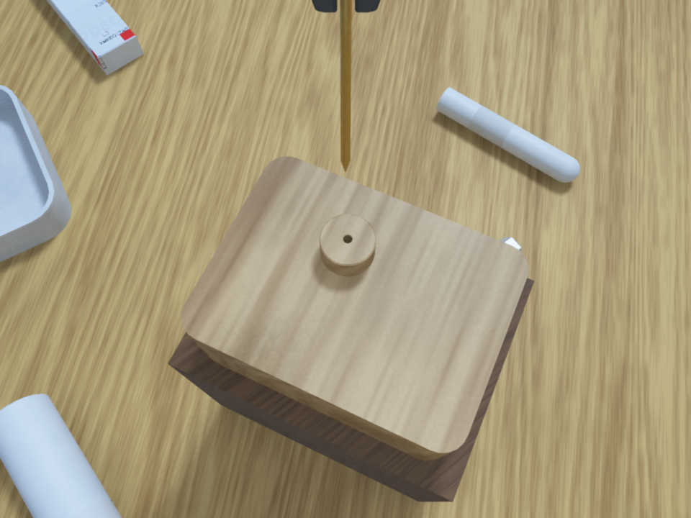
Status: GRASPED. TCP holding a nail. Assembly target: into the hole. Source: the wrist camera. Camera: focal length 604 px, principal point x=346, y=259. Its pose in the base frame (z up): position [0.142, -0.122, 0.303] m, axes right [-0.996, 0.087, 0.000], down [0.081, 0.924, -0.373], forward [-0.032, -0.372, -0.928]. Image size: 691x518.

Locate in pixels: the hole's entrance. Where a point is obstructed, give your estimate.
x=347, y=238
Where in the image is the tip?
x=345, y=171
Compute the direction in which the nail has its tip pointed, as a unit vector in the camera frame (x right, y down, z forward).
[0.00, 0.66, 0.75]
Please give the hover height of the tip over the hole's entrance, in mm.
36 mm
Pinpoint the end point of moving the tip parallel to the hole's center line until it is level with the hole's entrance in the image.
x=345, y=232
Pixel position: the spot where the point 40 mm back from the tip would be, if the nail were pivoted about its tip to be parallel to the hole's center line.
x=345, y=60
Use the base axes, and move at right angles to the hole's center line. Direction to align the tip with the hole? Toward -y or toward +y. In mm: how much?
+y, 2 mm
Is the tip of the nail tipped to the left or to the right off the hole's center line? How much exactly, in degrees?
Left, 0.1°
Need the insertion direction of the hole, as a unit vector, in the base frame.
[0.00, 0.00, -1.00]
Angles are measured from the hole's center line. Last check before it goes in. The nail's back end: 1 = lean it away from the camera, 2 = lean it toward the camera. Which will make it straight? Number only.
2
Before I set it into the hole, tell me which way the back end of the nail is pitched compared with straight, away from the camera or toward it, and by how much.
Away from the camera by 19.4°
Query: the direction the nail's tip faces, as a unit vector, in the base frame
[0.03, 0.33, -0.94]
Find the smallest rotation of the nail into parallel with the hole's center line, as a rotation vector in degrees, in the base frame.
[-19, 2, 0]
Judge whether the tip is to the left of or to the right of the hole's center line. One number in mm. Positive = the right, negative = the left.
-1
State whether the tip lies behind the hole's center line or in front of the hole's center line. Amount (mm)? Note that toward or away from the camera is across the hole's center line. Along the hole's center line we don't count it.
Behind, 2 mm
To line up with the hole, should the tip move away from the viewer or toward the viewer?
Toward
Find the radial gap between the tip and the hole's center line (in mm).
2 mm
